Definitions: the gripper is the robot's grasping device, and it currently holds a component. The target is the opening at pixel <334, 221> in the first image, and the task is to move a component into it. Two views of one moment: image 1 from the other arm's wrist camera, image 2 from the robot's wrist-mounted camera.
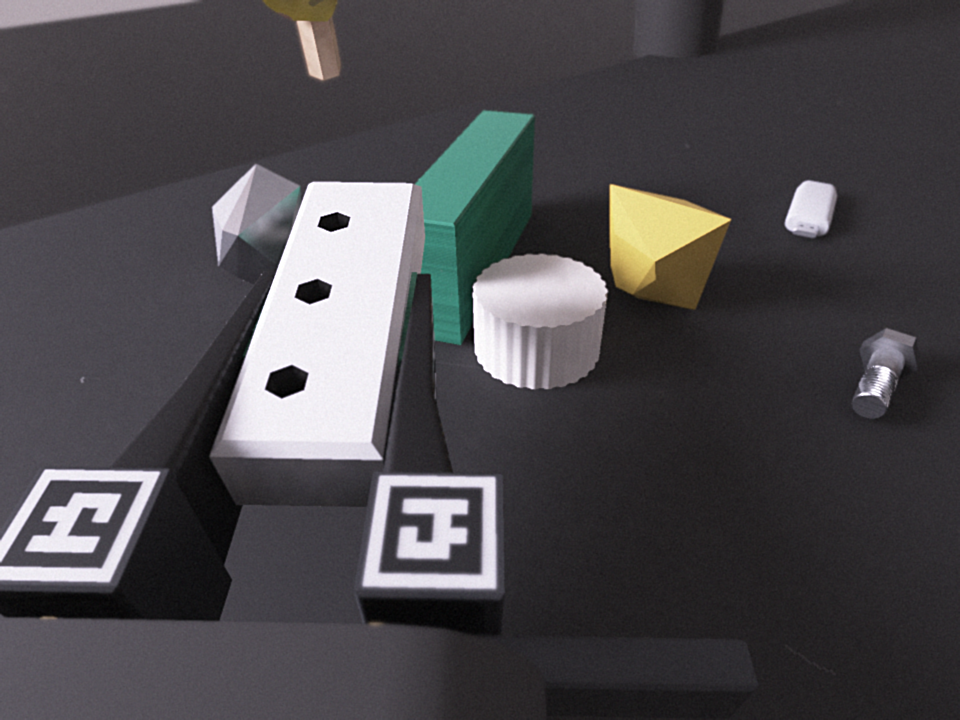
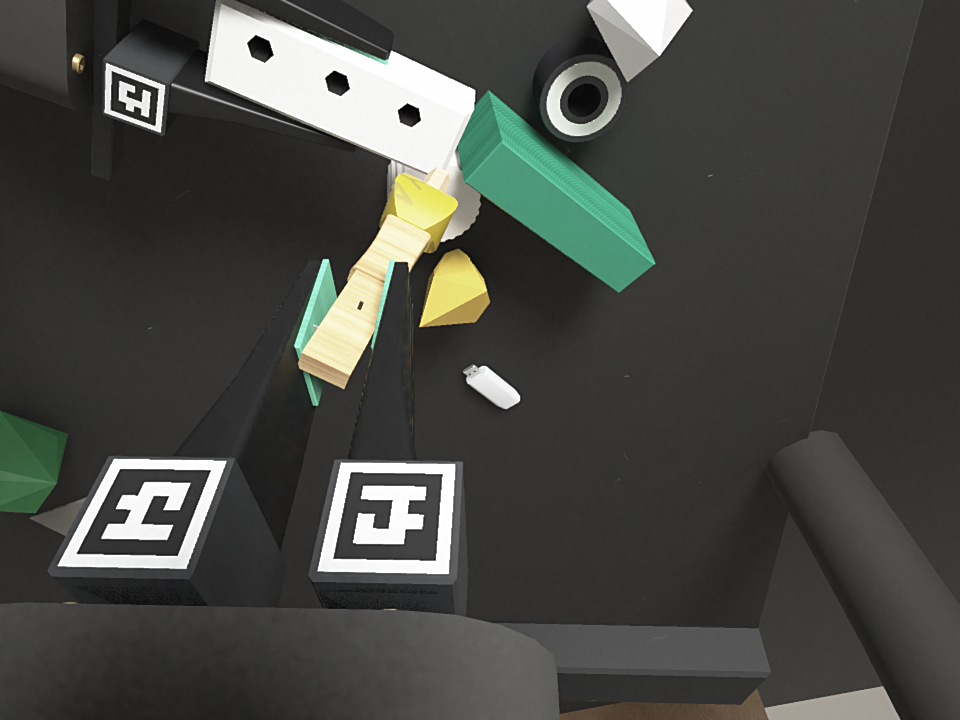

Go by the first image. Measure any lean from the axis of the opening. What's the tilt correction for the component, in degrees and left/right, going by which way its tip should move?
2° left
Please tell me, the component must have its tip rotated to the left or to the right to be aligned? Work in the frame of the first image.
To the left.
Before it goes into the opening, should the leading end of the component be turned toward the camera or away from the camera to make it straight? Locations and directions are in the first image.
toward
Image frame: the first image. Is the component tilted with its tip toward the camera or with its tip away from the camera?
It's tilted 11° with its tip away from the camera.
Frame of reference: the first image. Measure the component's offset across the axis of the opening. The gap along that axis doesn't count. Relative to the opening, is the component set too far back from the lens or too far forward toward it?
Too far back from the lens, 11.3 mm.
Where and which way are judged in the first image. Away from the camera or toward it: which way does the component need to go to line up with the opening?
toward
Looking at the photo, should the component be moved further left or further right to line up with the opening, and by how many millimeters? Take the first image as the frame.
Further left, 3.7 mm
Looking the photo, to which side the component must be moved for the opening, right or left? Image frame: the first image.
Left
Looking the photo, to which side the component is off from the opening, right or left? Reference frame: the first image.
Right
